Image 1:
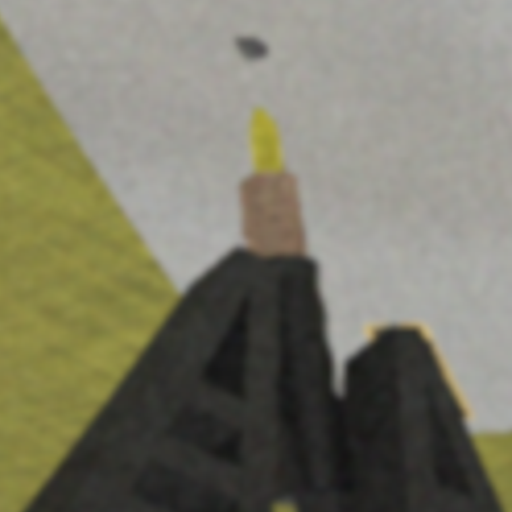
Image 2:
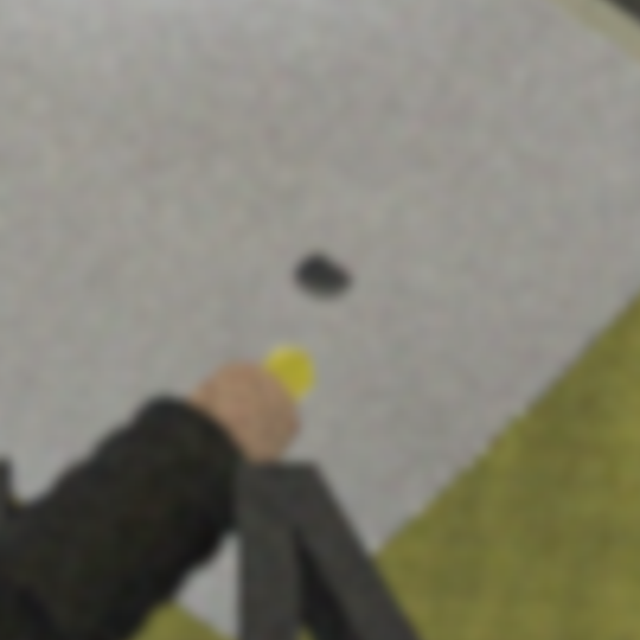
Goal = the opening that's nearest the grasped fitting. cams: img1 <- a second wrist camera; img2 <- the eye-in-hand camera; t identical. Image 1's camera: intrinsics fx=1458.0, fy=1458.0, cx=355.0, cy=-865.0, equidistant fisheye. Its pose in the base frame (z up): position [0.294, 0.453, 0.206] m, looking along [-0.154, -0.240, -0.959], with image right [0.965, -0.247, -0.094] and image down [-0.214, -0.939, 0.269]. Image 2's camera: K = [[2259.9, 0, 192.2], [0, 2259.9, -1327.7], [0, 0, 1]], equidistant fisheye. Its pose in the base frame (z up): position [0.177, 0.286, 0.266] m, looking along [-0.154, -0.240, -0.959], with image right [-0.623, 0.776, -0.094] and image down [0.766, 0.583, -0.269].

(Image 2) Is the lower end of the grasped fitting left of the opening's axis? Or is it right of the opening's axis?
left

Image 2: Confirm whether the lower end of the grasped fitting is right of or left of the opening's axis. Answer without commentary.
left

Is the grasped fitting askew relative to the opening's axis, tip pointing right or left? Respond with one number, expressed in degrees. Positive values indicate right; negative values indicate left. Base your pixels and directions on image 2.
19

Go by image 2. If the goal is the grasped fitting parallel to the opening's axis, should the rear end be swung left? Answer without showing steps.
no

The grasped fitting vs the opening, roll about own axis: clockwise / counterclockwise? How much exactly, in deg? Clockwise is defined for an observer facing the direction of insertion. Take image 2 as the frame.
Can't tell exactly from this view: somewhere between 39° clockwise and 4° clockwise. A closer look or another angle would help.

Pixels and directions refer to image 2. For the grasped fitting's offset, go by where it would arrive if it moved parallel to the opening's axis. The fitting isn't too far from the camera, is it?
Yes, it is.

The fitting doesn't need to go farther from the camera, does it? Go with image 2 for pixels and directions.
No, it doesn't.
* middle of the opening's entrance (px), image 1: [249, 48]
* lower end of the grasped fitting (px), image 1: [257, 110]
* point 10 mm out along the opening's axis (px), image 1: [235, 117]
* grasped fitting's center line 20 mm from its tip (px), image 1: [281, 280]
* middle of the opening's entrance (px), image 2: [324, 275]
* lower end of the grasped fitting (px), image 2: [303, 358]
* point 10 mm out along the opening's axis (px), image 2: [318, 331]
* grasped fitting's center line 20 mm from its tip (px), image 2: [186, 472]
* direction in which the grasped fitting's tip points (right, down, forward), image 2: [0.41, 0.27, 0.87]
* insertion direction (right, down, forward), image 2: [0.09, 0.27, 0.96]
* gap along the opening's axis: 10 mm
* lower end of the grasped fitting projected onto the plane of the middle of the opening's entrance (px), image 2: [310, 303]
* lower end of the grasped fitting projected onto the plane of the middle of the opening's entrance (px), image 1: [270, 42]

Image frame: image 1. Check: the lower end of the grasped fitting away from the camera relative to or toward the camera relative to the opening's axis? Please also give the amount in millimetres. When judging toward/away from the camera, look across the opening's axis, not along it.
2 mm toward

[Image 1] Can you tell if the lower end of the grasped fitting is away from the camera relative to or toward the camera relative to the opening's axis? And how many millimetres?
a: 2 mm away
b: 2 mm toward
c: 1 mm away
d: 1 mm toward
b

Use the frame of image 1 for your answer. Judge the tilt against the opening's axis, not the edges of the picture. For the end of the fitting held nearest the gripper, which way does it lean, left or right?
right

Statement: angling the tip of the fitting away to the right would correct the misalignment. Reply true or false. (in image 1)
true
